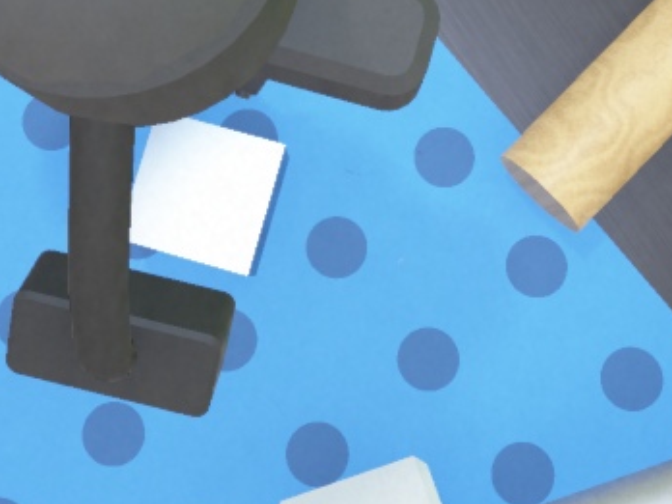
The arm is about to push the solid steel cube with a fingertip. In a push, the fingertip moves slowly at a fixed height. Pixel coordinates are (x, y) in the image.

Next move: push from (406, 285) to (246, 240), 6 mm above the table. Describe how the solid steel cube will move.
It slides, and turns clockwise by about 5° (seen from above).
